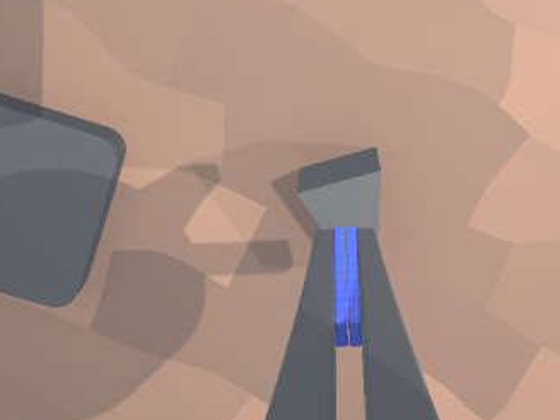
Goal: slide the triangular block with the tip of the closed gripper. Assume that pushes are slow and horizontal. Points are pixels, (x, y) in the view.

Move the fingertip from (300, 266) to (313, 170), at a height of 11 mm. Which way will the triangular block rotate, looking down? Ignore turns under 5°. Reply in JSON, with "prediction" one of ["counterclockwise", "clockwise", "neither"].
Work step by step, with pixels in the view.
In the view, it goes mostly up.
The center of mass is at (350, 208).
The push's line passes left of the center of mass.
Pushing up, left of the center of mass, turns it clockwise.
Answer: {"prediction": "clockwise"}
